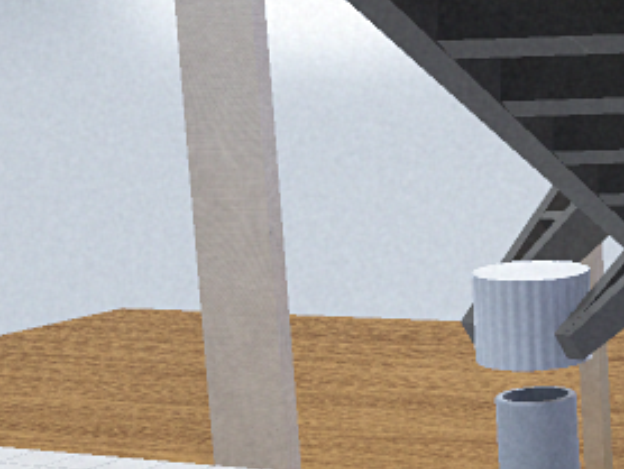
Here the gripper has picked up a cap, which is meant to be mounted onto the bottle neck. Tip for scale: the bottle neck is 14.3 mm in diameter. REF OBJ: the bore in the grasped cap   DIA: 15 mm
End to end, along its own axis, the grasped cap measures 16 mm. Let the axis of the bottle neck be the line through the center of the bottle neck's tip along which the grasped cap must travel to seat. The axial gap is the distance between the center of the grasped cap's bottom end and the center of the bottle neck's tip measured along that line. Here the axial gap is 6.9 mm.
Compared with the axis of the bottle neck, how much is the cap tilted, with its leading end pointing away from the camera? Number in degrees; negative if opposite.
2
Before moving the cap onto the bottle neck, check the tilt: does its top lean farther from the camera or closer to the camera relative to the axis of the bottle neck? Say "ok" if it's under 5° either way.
ok
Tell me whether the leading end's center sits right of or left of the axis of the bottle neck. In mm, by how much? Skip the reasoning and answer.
right, 0.1 mm
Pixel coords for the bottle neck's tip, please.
[535, 394]
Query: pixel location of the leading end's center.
[534, 357]
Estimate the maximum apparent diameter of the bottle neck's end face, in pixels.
81 px
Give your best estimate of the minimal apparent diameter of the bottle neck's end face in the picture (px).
17 px
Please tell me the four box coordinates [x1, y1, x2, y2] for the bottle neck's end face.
[495, 385, 576, 403]
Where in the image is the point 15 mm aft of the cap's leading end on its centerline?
[531, 273]
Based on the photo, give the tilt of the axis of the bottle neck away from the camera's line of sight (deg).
78°
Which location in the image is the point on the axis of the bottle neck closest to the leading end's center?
[533, 356]
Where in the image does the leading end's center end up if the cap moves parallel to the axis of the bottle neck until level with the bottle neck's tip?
[536, 395]
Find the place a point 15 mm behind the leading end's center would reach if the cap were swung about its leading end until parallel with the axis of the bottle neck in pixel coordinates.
[530, 273]
